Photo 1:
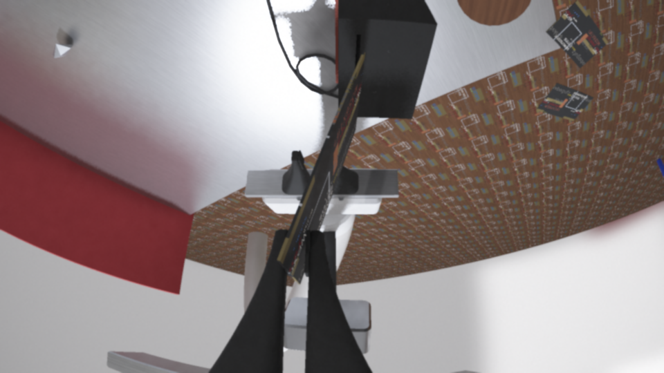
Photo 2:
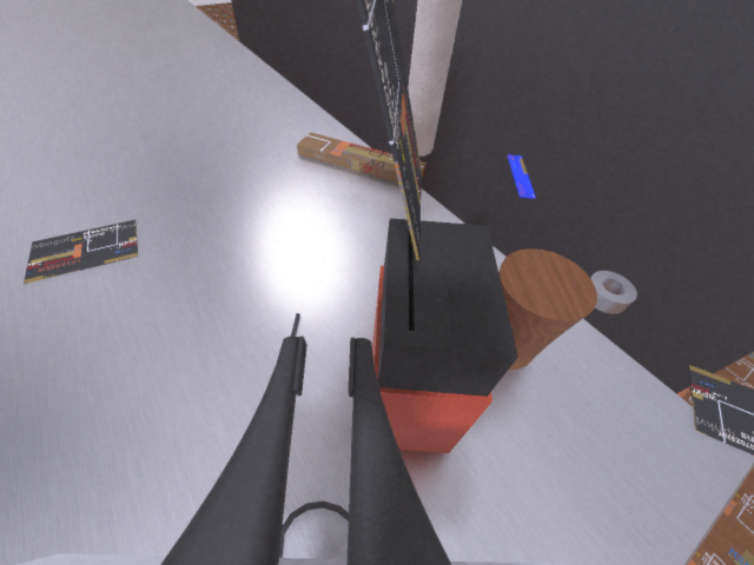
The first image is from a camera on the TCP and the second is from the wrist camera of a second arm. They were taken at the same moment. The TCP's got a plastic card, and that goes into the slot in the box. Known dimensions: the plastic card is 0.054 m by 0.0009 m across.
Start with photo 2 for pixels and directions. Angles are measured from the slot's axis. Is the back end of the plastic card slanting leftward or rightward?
It slants leftward.

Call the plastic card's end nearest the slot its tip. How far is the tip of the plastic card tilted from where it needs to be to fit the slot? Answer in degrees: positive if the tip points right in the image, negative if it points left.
+16.4°

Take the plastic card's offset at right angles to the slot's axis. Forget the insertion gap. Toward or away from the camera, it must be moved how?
Toward the camera

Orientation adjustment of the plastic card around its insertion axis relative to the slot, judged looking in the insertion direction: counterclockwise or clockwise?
counterclockwise

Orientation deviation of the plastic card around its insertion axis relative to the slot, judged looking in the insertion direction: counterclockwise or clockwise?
clockwise

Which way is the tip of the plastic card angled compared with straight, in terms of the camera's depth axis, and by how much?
Away from the camera, 5.7°

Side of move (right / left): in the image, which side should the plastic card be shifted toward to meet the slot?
Right

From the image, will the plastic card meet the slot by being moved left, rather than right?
No

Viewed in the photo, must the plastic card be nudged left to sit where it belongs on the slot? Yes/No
No
